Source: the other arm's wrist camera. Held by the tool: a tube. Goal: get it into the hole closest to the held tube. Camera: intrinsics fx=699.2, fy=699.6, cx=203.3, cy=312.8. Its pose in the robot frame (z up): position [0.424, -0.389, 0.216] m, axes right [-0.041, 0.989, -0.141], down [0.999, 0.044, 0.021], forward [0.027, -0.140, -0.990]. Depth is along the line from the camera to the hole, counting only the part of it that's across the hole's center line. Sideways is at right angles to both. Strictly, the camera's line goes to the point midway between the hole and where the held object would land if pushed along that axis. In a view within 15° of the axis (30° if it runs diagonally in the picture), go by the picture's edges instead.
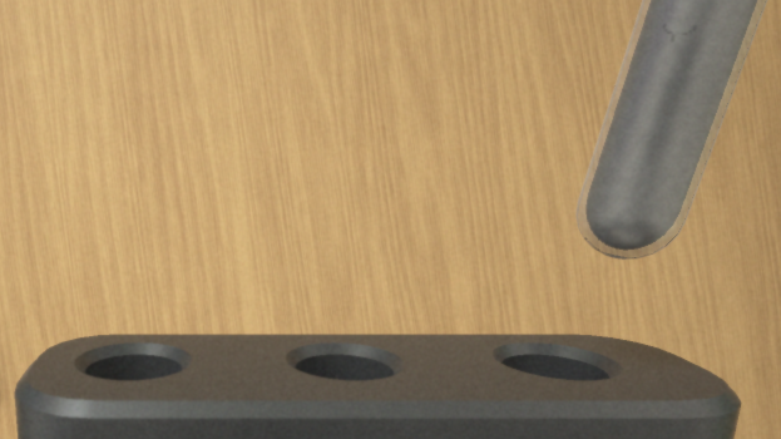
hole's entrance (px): (555, 360)
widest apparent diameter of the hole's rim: 109 px
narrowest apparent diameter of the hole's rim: 28 px
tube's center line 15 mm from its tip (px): (675, 79)
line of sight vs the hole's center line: 73 degrees
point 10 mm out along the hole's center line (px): (568, 260)
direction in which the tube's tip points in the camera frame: [-0.16, 0.94, 0.30]
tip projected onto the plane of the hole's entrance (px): (595, 376)
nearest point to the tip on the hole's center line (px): (570, 247)
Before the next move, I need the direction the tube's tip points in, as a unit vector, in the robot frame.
[0.96, -0.16, -0.25]
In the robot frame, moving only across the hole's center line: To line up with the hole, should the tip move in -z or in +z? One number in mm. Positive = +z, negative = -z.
-4.4
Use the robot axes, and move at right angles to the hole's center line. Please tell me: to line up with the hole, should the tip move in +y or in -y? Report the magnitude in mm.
-y, 2.1 mm
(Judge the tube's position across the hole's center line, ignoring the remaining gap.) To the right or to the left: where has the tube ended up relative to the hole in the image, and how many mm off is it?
To the right, 3.6 mm
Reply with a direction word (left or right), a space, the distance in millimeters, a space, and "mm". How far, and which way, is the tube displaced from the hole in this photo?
right 3.6 mm
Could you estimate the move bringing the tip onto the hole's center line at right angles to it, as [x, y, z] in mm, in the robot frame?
[-1.0, -2.1, -4.4]
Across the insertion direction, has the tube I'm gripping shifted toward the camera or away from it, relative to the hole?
It has shifted toward the camera.
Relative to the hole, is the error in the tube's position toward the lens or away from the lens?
Toward the lens
